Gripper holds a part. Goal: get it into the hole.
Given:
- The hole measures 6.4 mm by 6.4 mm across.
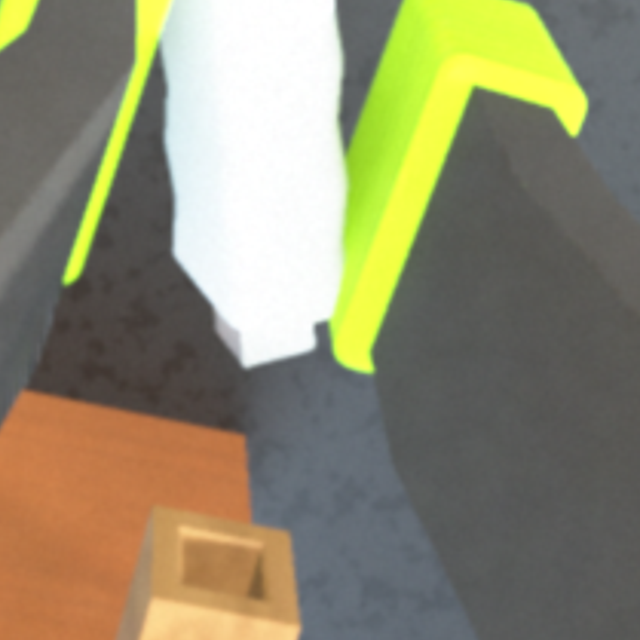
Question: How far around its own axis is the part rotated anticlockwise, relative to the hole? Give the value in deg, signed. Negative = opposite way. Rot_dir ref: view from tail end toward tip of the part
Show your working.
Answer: Across its tip, its midline runs from (230, 350) to (298, 332)
Matched to the hole, that would run from (227, 343) to (301, 338)
So it's rolled about 20° anticlockwise
Final answer: 20

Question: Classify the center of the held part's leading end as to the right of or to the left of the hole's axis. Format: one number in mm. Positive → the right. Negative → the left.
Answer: -1.7

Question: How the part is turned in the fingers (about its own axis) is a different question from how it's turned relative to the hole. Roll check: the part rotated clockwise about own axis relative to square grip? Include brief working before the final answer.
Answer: Across its tip, its midline runs from (230, 350) to (298, 332)
Square in the fingers, that would run from (227, 343) to (301, 338)
So it's rolled about 20° anticlockwise
Final answer: no

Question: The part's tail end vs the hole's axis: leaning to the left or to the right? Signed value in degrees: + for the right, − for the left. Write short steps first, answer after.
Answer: Tip at (264, 341)
20 mm back along its center line: (249, 95)
If it were straight, that would be at (332, 101)
The difference has a component of 80.9 px to the left
At about 13.83 px/mm, that's 80.9 / 13.83 = 5.8 mm
Its tail end leans asin(5.8 / 20) = 17° that way, so its tip points to the right
Final answer: -17

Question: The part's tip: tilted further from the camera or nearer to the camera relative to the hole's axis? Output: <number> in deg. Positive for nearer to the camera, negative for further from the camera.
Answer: -4

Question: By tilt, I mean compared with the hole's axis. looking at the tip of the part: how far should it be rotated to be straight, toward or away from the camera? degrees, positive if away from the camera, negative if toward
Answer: -4°

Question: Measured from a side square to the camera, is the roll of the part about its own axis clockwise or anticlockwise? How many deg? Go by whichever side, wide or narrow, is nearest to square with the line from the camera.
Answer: 21 degrees anticlockwise

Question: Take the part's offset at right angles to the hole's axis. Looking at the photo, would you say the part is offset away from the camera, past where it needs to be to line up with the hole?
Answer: Yes

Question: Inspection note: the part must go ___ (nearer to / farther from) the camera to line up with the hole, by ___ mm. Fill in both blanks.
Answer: Nearer to, 2.0 mm

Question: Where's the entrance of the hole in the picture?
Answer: (223, 563)

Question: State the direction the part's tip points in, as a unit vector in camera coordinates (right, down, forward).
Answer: [0.06, 0.96, 0.27]

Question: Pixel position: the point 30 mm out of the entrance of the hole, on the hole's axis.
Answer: (323, 217)

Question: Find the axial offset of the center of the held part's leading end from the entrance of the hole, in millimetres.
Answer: 18.0

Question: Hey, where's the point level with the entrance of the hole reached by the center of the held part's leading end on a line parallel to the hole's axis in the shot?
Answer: (207, 541)
